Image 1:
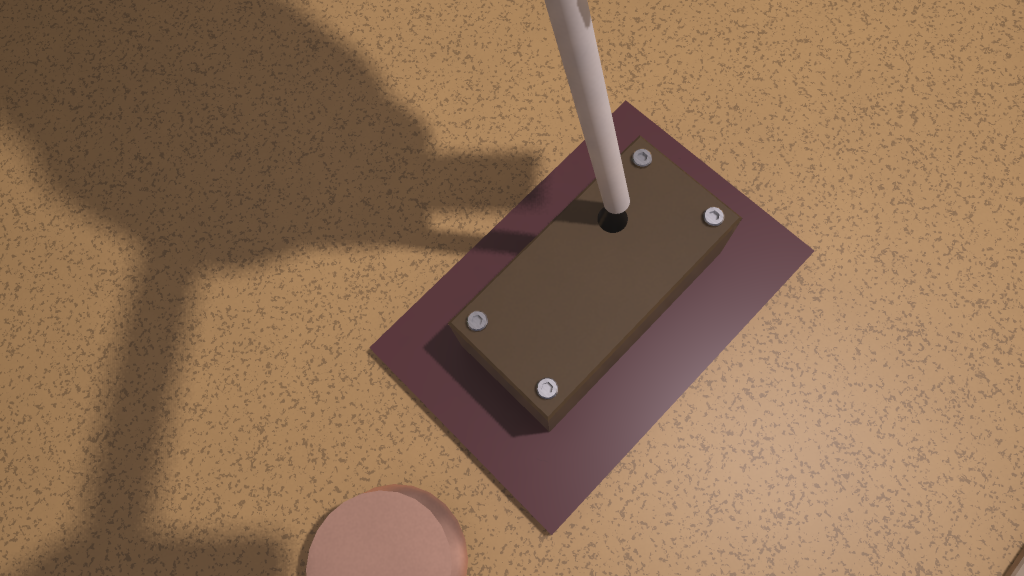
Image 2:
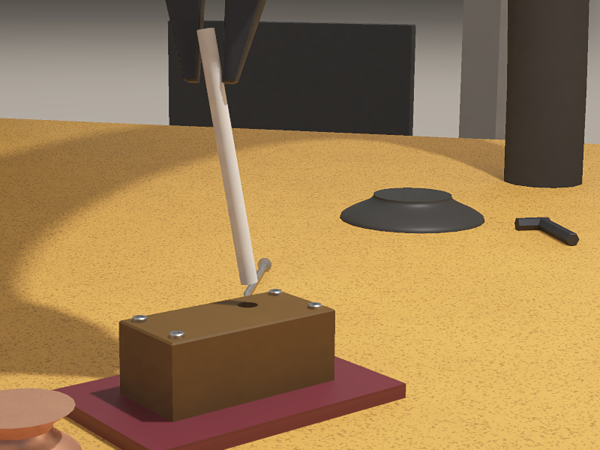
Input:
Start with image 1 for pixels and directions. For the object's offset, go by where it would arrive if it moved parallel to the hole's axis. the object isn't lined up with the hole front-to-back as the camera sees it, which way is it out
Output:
back, away from the camera
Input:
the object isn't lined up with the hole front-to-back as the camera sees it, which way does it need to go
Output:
forward, toward the camera
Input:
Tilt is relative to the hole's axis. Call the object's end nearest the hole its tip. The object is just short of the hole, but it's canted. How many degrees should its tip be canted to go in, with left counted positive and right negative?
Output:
+11°
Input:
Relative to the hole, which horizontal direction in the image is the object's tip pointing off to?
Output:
Right
